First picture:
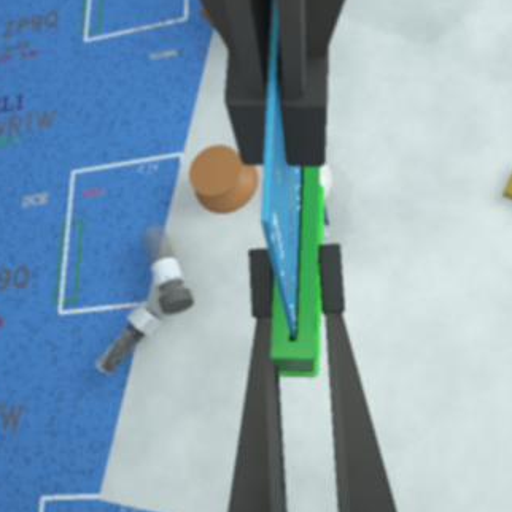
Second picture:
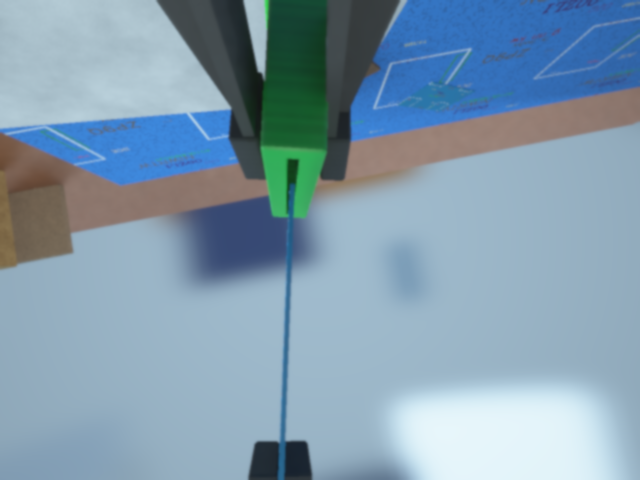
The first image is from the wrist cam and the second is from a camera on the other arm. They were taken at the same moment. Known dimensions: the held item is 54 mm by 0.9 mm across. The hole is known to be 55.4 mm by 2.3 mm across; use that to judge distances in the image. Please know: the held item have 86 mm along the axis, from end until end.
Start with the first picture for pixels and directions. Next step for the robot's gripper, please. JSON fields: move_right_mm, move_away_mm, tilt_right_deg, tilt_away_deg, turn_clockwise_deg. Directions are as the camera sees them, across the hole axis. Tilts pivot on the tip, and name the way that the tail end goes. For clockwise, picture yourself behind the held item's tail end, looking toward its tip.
{"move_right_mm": 0.0, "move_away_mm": 0.0, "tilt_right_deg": 0, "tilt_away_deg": 0, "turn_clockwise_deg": 0}
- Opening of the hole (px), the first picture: (297, 242)
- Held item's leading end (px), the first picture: (296, 237)
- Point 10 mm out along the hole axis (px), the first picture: (295, 230)
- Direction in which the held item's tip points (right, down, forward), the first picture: [0.01, 0.28, 0.96]
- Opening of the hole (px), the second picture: (291, 194)
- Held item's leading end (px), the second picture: (290, 211)
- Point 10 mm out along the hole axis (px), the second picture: (289, 232)
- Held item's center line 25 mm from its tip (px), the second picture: (286, 308)
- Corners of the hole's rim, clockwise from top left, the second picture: (287, 158), (299, 159), (293, 215), (286, 214)
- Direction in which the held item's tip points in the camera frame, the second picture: [0.03, -0.99, 0.13]
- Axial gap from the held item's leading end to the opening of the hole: 0.004 m
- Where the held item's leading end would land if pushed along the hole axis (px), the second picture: (291, 194)
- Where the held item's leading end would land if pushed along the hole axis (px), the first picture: (297, 242)
